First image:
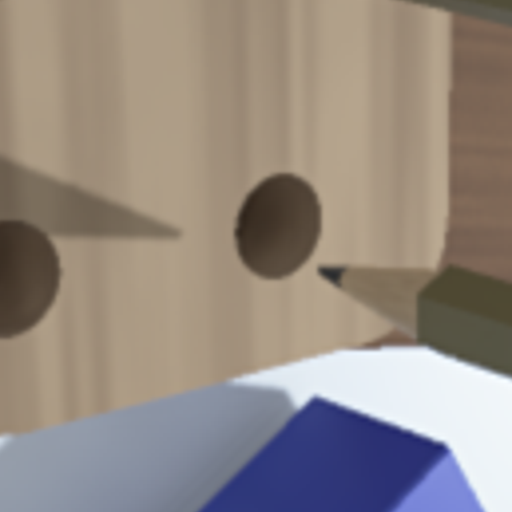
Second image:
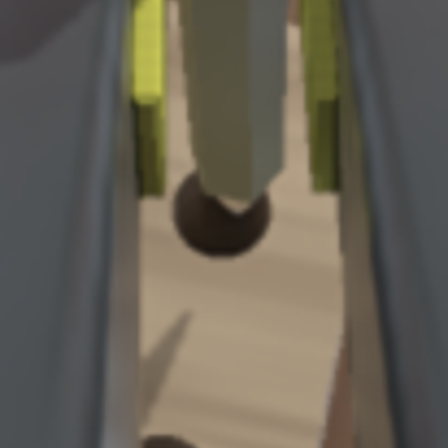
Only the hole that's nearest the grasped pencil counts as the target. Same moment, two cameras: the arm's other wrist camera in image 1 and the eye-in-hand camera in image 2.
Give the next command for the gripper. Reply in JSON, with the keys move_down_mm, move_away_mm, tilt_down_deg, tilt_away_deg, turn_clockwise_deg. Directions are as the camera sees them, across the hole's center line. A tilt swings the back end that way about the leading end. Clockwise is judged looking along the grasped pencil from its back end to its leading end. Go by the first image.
{"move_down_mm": -2.6, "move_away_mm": 0.7, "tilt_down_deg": 0, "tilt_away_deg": 0, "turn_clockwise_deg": 0}
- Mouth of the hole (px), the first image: (279, 226)
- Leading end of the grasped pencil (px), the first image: (320, 270)
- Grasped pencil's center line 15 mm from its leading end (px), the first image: (440, 308)
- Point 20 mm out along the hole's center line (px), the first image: (436, 277)
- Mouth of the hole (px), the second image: (221, 210)
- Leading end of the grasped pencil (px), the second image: (238, 209)
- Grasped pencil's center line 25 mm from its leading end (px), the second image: (236, 128)
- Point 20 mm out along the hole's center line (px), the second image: (219, 148)
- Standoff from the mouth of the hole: 7 mm
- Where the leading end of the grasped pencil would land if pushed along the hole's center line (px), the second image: (239, 230)
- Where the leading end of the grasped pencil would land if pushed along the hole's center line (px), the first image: (265, 251)
